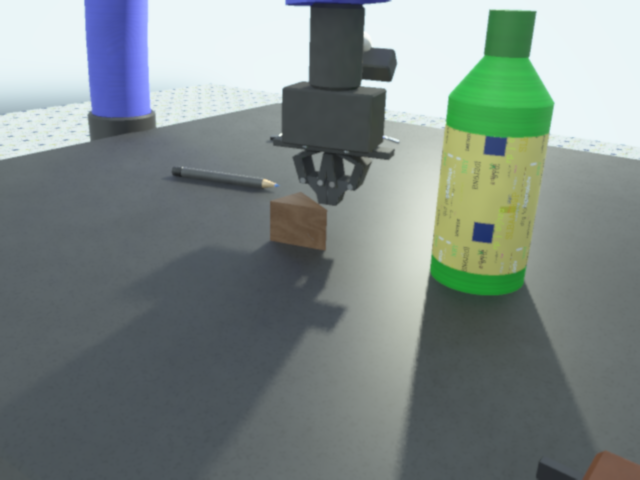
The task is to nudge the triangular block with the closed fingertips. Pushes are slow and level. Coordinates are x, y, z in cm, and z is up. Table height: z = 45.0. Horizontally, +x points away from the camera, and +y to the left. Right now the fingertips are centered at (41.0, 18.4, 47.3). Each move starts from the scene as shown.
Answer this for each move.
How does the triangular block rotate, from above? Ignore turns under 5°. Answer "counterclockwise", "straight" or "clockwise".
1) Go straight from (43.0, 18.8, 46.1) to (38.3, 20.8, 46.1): counterclockwise
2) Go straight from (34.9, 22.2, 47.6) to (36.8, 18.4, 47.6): counterclockwise
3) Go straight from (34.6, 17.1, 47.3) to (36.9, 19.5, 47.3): straight
